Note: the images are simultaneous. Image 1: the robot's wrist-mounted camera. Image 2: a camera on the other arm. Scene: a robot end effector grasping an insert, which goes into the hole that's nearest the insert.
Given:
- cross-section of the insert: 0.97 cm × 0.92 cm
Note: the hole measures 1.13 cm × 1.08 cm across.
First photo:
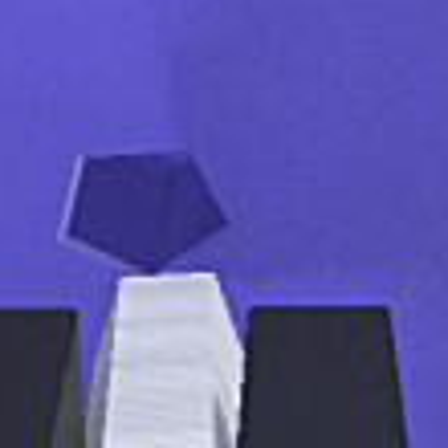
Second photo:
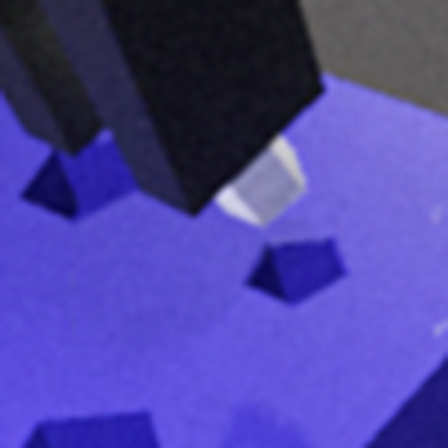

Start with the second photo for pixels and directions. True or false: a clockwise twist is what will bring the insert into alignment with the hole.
False
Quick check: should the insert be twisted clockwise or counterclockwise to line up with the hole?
counterclockwise
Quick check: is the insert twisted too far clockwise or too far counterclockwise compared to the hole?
clockwise
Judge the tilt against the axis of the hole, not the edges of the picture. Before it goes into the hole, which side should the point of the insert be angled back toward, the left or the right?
It should be angled back toward the left.
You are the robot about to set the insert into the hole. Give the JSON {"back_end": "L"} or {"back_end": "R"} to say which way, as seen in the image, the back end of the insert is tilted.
{"back_end": "L"}
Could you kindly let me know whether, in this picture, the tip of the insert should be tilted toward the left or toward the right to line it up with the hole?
The tip should be tilted toward the left.
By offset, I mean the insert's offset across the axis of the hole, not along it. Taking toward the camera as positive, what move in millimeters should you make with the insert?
2.9 mm
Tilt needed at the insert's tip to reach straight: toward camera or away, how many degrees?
Toward, 7°
